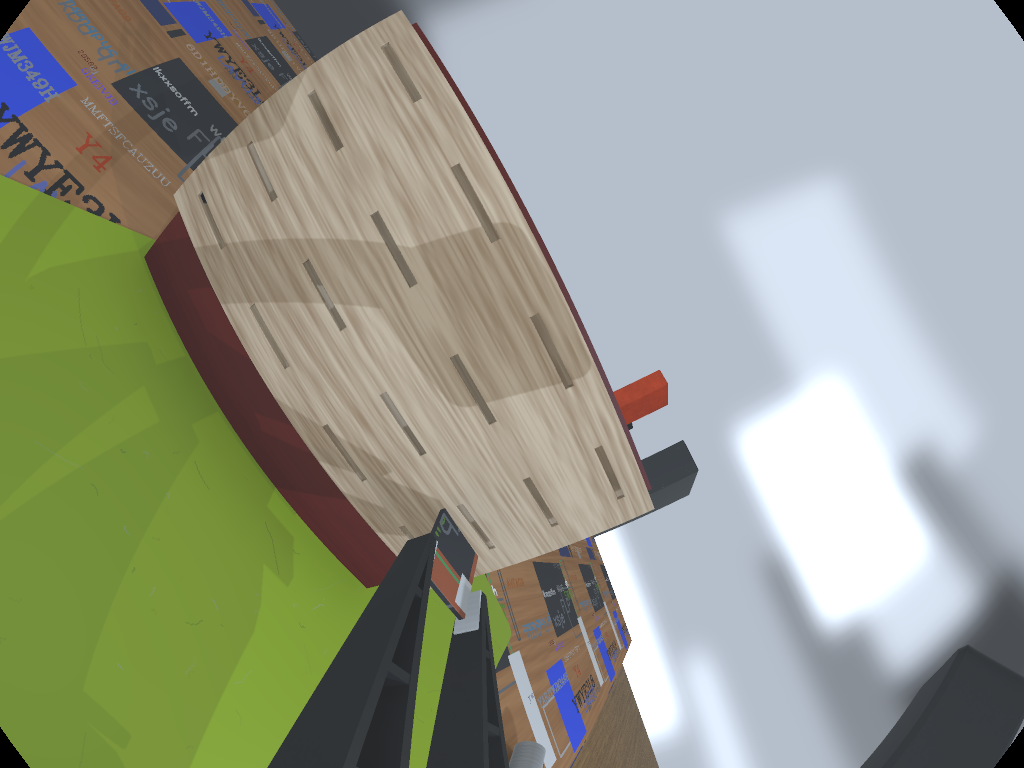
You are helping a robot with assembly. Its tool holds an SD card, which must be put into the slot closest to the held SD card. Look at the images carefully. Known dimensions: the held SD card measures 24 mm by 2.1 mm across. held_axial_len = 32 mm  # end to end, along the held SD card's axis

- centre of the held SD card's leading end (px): (459, 533)
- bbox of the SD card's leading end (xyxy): [440, 507, 478, 557]
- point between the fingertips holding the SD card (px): (448, 570)
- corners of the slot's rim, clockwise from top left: (456, 506), (462, 504), (495, 547), (489, 549)
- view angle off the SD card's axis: 39°
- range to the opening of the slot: 14.6 cm
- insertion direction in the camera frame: [0.00, -0.35, 0.93]
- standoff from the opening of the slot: 4.5 mm
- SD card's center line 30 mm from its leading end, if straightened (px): (449, 598)
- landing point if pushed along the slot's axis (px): (461, 525)
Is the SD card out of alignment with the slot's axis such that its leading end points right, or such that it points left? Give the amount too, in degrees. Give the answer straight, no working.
right, 5°
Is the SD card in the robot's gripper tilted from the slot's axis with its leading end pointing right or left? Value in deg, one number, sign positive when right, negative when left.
+5
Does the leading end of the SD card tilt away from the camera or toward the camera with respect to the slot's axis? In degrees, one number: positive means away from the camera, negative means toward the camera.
+6
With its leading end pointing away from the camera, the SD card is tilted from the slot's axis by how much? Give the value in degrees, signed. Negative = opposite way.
+6
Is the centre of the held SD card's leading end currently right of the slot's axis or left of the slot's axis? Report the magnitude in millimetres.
left, 5.7 mm
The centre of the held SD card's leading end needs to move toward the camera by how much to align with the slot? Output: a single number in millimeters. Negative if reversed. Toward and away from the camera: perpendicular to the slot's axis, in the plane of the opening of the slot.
-0.2
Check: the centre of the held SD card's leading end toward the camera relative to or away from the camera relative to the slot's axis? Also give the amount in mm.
toward, 0.2 mm
